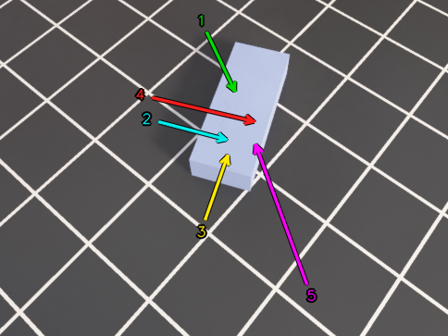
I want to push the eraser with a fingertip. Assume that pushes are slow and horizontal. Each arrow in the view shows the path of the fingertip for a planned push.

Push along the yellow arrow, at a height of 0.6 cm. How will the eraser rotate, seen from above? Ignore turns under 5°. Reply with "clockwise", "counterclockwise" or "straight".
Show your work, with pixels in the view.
The push goes from (205, 219) to (227, 156).
In the view, it goes mostly up.
The center of mass is at (242, 112).
The push's line passes through the center of mass.
Pushing up, through the center of mass, slides it with almost no turn.
Answer: straight
